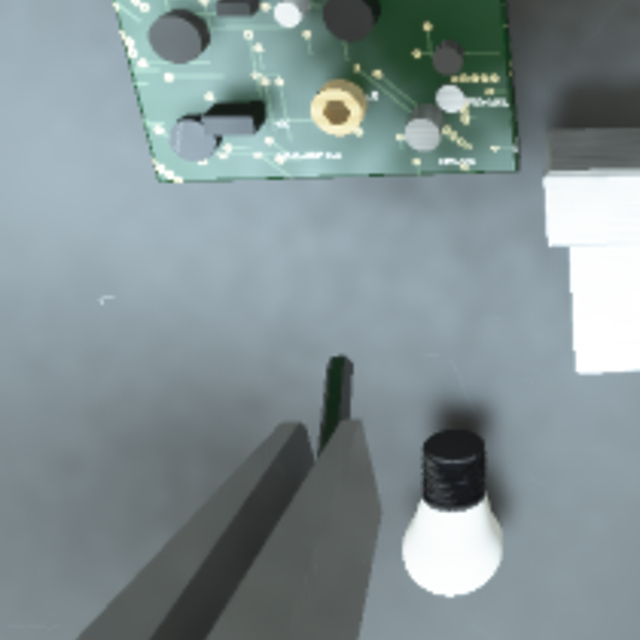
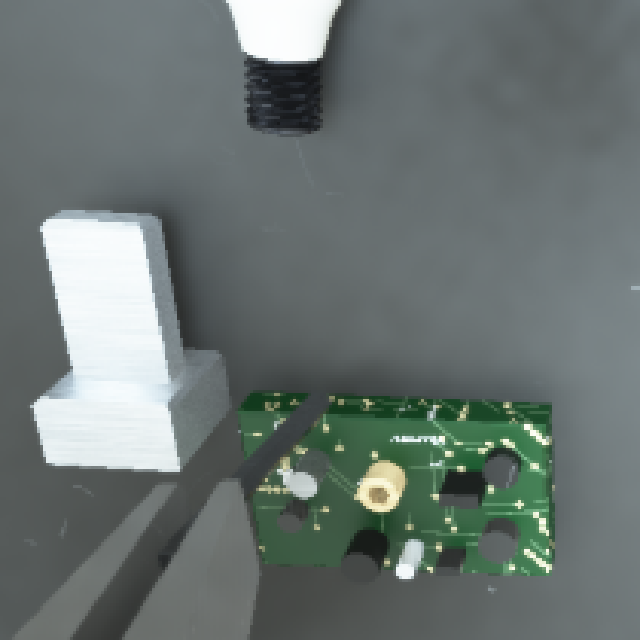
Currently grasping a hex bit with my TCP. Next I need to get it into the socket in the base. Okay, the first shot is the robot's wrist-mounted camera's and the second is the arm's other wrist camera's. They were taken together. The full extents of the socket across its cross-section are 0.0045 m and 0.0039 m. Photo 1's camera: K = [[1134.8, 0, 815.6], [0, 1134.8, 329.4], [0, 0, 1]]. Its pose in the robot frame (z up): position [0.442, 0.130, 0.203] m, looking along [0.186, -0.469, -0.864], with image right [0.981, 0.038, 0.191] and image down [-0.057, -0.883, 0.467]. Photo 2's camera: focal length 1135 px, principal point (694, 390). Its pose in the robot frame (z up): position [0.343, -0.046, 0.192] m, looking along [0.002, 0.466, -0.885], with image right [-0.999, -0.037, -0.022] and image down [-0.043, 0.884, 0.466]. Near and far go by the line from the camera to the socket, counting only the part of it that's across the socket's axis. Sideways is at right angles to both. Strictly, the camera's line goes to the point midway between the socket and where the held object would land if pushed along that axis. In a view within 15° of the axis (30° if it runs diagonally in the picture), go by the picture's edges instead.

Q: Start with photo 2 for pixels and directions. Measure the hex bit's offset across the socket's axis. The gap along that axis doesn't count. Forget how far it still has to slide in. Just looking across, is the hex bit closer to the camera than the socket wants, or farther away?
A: closer

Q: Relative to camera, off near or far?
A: Near

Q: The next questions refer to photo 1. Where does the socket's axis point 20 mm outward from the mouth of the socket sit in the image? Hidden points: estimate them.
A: (312, 154)

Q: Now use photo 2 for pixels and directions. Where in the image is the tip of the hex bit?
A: (320, 400)

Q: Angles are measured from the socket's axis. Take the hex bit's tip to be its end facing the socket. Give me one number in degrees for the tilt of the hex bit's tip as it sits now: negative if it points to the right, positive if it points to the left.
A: -6°

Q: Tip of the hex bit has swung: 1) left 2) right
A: 2

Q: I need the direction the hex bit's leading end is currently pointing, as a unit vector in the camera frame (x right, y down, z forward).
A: [0.14, -0.46, 0.88]

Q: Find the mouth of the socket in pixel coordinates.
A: (378, 494)

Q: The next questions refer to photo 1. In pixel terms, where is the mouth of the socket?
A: (336, 112)

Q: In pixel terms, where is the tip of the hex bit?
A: (340, 364)

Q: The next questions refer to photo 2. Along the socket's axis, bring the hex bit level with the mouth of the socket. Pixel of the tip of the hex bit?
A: (363, 335)

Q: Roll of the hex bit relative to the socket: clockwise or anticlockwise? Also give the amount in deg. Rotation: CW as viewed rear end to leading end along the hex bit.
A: Hard to tell from this view: probably between 10 degrees clockwise and 21 degrees anticlockwise. I'd look again from closer, or from another side.

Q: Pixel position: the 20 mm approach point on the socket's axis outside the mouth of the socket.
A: (347, 558)

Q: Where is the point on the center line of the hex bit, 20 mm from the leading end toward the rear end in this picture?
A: (259, 467)

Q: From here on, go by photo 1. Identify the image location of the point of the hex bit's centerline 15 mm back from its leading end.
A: (335, 414)

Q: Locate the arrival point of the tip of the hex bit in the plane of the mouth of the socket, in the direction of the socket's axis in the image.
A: (363, 296)

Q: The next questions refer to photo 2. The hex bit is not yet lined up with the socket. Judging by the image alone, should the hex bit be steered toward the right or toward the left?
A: Toward the right

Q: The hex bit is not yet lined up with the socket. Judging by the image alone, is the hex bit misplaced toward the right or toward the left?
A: Toward the left
